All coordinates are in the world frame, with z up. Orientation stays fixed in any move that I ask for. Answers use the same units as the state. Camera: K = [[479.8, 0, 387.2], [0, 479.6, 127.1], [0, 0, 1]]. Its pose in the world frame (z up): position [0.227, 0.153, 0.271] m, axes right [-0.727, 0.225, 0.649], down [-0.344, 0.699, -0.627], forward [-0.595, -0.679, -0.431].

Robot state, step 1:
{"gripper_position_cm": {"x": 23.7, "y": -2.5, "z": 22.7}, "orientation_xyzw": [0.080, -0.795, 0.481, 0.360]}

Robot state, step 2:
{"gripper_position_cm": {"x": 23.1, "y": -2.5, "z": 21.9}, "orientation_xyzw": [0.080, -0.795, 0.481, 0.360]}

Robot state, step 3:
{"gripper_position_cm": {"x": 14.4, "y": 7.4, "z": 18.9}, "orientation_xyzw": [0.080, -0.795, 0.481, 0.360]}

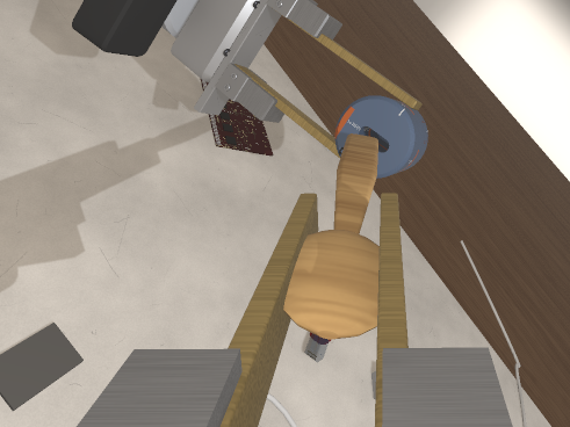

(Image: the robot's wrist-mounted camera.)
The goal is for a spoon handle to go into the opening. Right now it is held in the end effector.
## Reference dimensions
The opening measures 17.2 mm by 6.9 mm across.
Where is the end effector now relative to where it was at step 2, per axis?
{"x": -8.7, "y": 9.9, "z": -3.0}

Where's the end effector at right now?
{"x": 14.4, "y": 7.4, "z": 18.9}

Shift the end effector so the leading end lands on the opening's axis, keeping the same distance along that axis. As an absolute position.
{"x": 14.2, "y": 7.6, "z": 19.1}

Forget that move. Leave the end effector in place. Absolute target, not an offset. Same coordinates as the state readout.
{"x": 14.4, "y": 7.4, "z": 18.9}
